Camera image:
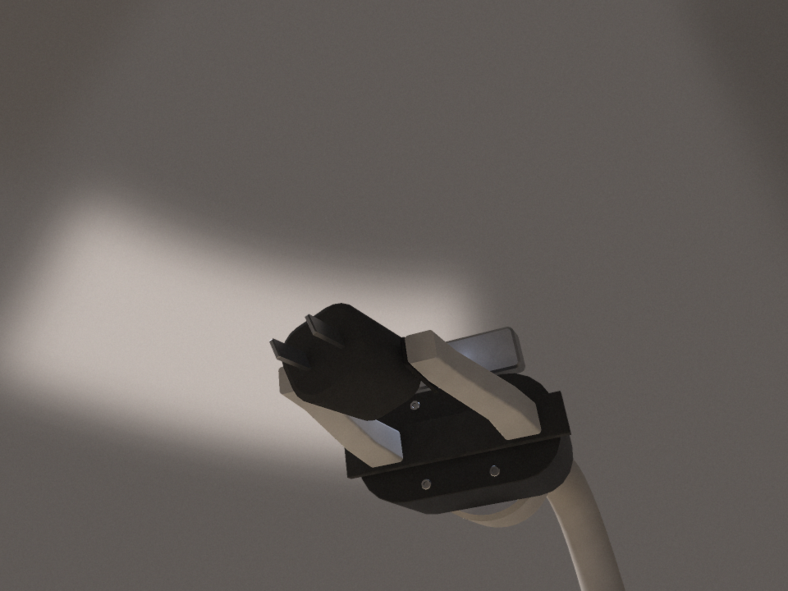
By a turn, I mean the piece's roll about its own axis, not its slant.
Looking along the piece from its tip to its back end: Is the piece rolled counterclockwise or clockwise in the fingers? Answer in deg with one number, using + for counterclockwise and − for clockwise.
18

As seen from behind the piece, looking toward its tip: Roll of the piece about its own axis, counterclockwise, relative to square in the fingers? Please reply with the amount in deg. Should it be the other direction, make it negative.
-18

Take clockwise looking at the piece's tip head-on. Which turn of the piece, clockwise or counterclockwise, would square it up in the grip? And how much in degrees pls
clockwise, 18°

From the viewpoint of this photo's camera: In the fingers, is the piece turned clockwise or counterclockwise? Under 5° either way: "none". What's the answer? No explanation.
counterclockwise
